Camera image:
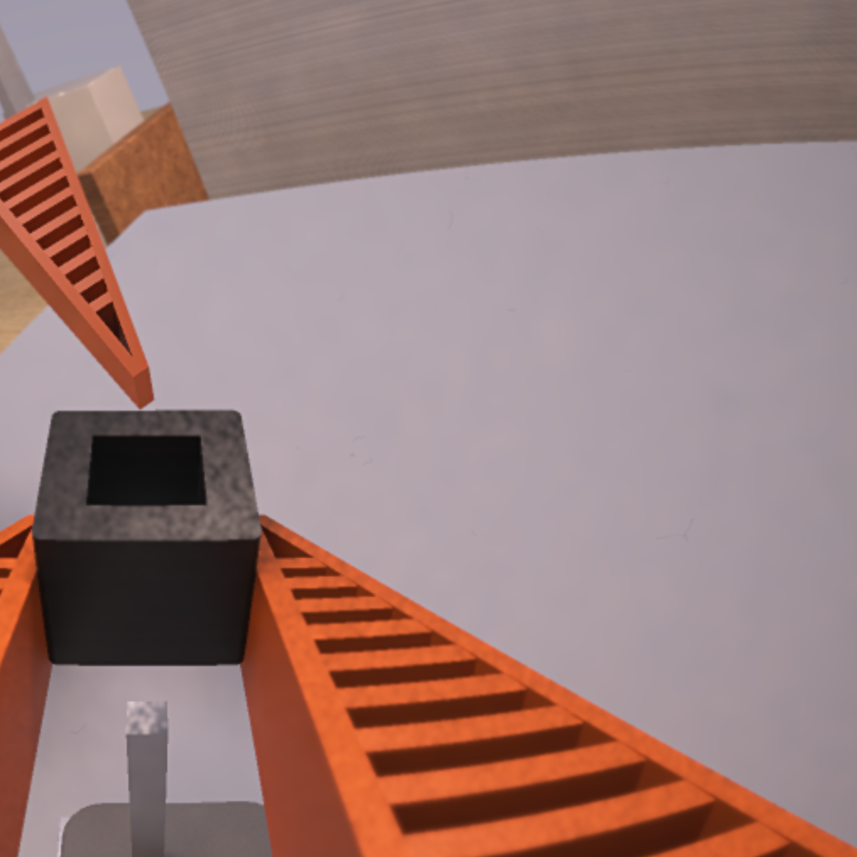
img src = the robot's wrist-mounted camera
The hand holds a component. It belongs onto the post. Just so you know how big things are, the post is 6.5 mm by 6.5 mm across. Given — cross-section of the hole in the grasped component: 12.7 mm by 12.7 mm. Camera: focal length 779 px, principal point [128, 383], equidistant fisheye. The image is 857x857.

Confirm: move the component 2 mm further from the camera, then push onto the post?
Yes. It's already straight, so go ahead.
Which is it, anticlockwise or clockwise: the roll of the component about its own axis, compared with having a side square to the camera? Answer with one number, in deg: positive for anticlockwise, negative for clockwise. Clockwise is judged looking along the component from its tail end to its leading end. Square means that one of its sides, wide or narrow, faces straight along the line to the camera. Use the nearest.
0.0
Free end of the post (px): [147, 717]
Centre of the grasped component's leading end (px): [146, 596]
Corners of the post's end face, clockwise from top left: [126, 701], [167, 701], [168, 734], [126, 734]
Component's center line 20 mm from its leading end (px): [146, 474]
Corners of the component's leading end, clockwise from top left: [63, 534], [229, 534], [244, 666], [47, 666]
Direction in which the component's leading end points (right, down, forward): [0.01, 0.85, 0.53]
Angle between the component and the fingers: 69.4 degrees
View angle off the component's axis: 42.6 degrees
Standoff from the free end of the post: 32 mm
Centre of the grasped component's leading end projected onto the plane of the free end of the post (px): [147, 729]
